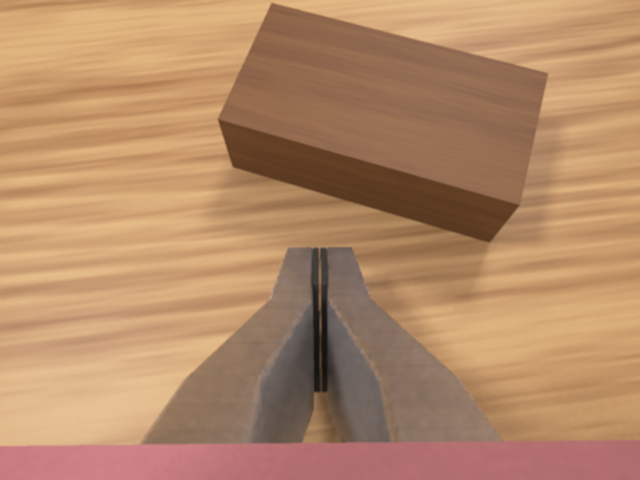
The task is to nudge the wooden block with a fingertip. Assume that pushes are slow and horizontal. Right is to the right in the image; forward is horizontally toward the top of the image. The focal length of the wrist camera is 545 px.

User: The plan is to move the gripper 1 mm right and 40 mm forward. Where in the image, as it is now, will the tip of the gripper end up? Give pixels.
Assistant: (323, 131)

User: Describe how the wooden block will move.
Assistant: It slides, and turns clockwise by about 25° (seen from above).
